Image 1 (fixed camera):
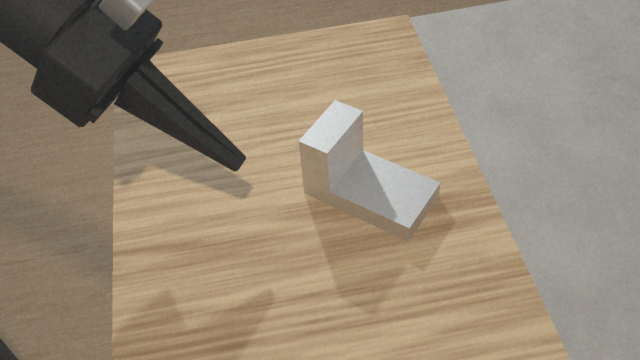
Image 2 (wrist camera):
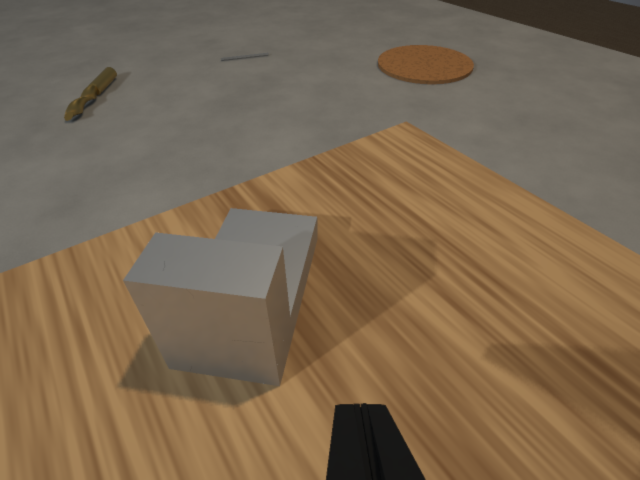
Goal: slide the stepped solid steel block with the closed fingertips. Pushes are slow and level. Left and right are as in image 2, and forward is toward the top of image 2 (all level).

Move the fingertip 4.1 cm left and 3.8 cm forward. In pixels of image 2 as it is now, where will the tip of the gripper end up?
(240, 307)

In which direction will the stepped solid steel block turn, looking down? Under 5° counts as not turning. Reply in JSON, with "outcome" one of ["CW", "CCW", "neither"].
{"outcome": "neither"}
